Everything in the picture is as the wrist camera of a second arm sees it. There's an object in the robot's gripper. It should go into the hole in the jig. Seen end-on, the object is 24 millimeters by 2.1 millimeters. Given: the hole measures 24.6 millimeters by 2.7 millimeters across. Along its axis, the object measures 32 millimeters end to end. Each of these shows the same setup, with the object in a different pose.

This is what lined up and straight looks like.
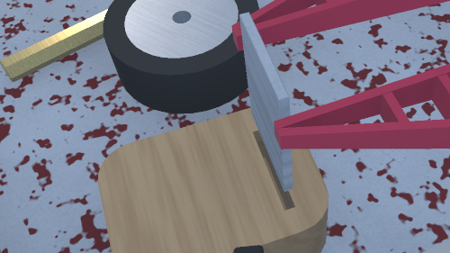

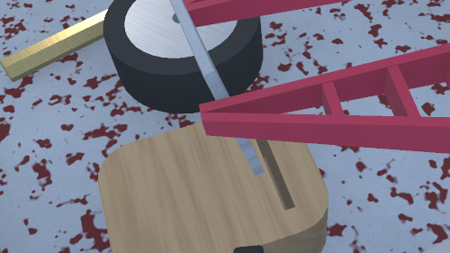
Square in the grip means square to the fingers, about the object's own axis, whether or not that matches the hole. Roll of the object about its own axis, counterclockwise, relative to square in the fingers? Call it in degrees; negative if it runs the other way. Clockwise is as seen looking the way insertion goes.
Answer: 10
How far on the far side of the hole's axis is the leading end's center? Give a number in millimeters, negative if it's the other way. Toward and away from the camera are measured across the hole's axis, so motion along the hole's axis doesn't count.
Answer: -2
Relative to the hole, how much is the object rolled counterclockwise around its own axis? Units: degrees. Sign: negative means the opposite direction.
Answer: 2

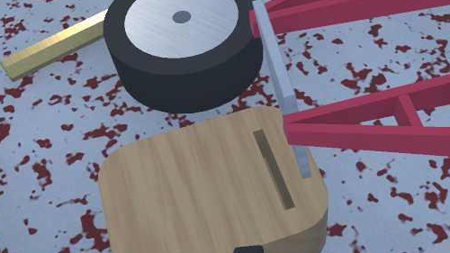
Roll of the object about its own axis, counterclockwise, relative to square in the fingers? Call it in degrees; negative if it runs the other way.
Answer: 0
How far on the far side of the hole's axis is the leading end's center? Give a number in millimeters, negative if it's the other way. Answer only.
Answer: 1
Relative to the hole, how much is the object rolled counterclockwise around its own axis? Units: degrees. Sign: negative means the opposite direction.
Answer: -5

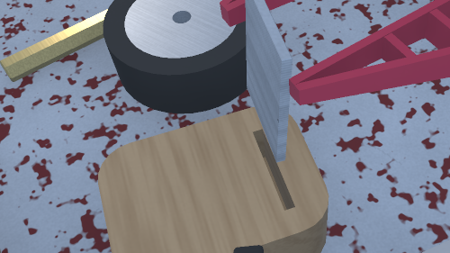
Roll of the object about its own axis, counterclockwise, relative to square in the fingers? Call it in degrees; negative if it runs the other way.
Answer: -14
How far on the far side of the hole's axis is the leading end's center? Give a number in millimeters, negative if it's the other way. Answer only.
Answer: 6
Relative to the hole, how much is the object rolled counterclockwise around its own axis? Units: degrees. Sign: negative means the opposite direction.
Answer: -1

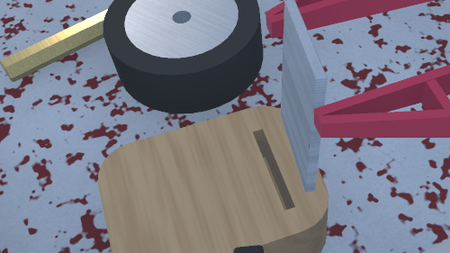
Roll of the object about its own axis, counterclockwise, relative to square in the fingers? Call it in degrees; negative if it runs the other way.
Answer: -7
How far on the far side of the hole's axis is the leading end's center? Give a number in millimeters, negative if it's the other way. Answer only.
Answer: -4
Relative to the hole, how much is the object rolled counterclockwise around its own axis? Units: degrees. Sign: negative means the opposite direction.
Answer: -7

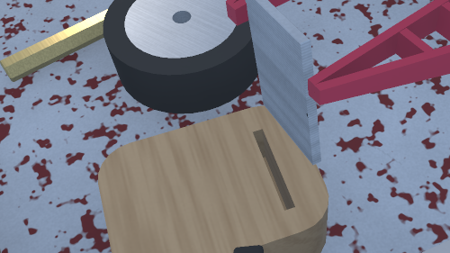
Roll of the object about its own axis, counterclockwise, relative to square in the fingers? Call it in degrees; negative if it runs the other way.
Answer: -8
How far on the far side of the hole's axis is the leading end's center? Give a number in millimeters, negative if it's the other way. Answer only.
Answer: 2
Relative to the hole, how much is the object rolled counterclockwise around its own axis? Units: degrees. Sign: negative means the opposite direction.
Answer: 9
